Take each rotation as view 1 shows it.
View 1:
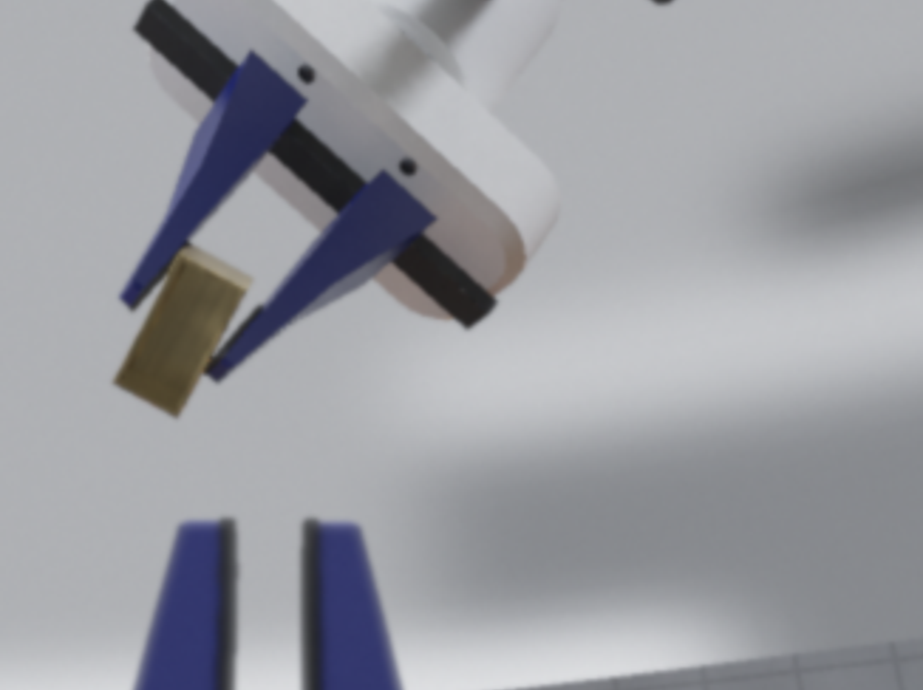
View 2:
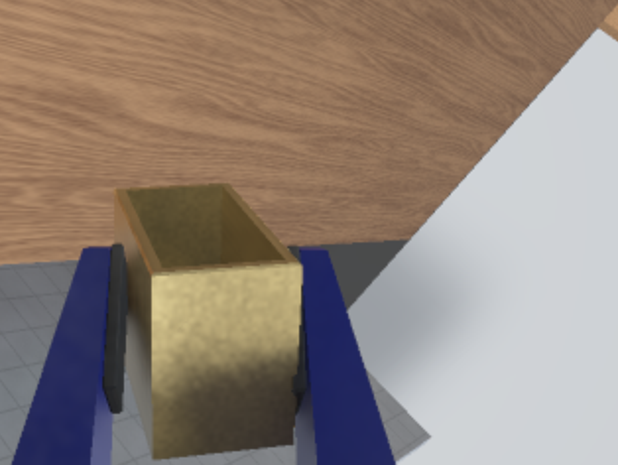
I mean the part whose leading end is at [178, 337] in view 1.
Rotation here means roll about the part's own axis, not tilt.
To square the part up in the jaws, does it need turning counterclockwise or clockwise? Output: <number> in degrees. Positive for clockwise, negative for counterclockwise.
13
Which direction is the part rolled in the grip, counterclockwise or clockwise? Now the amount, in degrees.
counterclockwise, 13 degrees
